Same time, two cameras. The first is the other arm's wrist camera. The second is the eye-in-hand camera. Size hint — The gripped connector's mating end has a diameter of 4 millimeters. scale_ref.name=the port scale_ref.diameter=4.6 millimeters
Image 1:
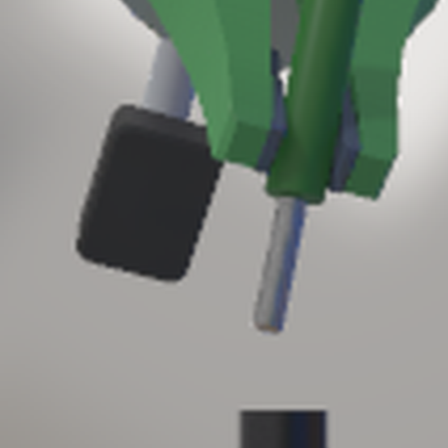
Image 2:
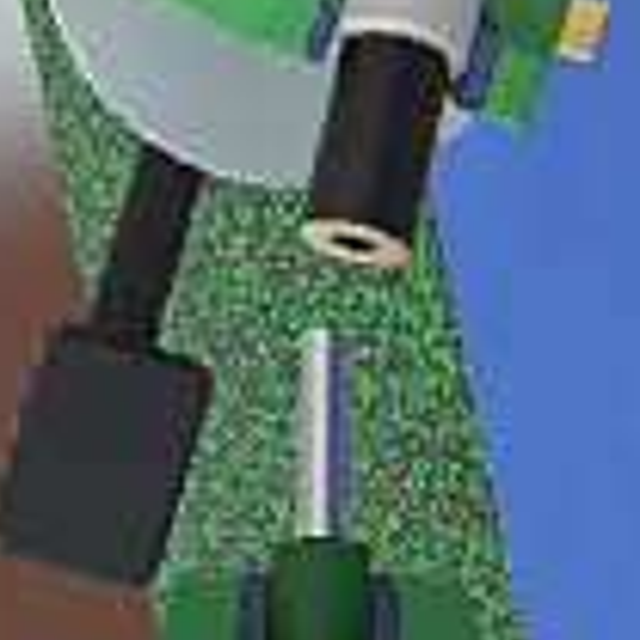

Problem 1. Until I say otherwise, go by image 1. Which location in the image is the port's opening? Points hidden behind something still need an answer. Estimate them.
[283, 411]
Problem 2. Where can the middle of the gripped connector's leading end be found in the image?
[266, 331]
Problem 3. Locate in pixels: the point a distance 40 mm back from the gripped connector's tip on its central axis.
[324, 44]
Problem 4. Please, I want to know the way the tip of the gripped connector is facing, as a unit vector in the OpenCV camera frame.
[-0.20, 0.93, -0.32]
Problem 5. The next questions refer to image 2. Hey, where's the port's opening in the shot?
[354, 242]
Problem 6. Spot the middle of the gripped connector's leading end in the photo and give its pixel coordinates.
[325, 327]
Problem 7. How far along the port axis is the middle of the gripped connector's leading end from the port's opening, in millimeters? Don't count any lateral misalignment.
10 mm
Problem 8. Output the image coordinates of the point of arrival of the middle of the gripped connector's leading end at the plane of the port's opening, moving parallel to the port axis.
[349, 219]
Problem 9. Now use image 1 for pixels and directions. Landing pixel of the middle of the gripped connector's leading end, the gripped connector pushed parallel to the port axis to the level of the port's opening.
[266, 411]
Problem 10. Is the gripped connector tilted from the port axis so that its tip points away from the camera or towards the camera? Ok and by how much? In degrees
Towards, 3°
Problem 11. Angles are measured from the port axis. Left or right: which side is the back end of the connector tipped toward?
Right
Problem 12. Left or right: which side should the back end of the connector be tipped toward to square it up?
Left
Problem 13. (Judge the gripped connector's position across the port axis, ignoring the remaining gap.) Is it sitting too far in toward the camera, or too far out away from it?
Too far out away from it
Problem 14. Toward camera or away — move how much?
6 mm toward the camera.
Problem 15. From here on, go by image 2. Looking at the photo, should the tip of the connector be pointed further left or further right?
It should be pointed further right.
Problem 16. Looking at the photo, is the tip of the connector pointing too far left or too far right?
It's pointing too far left.
